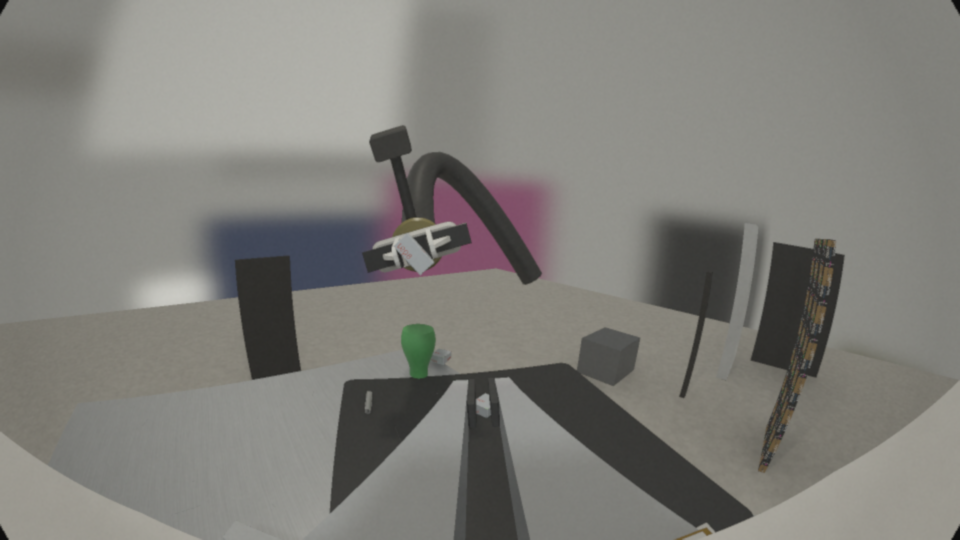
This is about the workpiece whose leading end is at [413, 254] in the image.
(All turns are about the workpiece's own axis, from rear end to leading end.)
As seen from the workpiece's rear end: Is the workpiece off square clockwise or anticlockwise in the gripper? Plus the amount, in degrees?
clockwise, 27°

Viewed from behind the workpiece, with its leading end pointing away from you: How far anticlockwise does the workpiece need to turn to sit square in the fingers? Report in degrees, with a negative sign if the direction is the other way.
27

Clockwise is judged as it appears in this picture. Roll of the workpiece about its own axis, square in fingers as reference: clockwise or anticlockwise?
anticlockwise

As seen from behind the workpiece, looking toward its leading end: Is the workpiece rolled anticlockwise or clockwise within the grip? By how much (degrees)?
clockwise, 27°

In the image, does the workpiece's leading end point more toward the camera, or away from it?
toward
